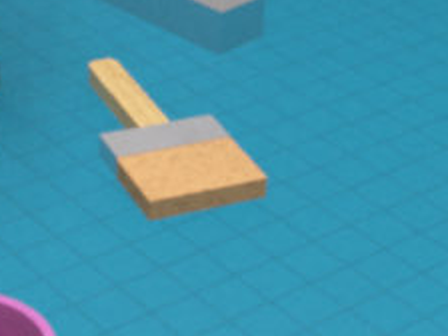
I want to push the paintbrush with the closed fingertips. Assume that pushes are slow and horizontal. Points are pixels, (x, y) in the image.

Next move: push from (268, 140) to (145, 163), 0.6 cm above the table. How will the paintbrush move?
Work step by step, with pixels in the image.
In the image, it goes mostly left.
The center of mass is at (163, 144).
The push's line passes below the center of mass.
Pushing left, below the center of mass, turns it clockwise.
Answer: It slides, and turns clockwise by about 30° (seen from above).
